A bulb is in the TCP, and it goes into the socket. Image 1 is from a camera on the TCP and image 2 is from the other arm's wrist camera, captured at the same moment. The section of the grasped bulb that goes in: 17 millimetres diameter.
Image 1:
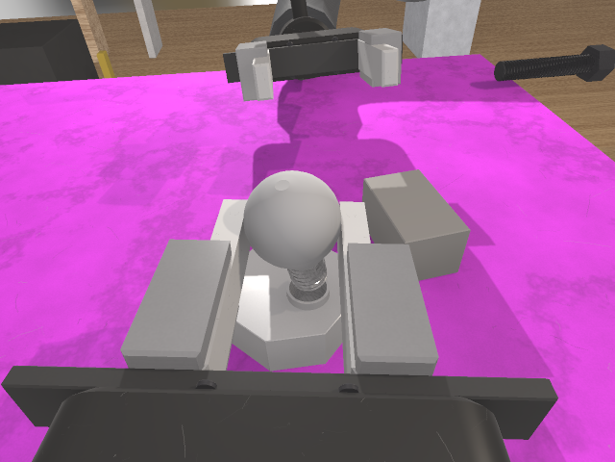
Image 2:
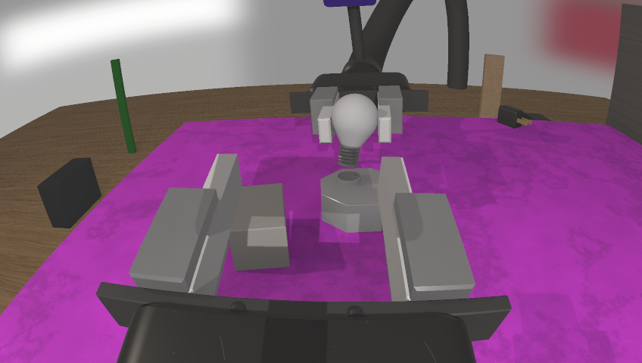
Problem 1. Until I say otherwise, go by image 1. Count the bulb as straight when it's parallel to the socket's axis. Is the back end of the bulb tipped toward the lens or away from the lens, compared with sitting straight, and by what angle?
Toward the lens, 8.7°
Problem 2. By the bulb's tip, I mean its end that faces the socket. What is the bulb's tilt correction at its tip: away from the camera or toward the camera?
The tip needs 8.7° toward the camera.
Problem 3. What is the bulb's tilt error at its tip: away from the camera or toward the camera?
The tip is off by 8.7° away from the camera.
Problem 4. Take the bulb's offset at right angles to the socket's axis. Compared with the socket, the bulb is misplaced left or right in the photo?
Right
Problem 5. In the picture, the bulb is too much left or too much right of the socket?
Too much right
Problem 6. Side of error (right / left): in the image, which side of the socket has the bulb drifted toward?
Right
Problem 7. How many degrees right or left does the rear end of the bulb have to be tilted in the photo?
8.2° right.
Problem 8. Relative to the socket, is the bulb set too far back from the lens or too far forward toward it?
Too far forward toward the lens, 1.8 mm.
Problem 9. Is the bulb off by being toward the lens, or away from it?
Toward the lens, 1.8 mm.
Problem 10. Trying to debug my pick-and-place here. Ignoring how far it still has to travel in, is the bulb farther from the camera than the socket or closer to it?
Closer
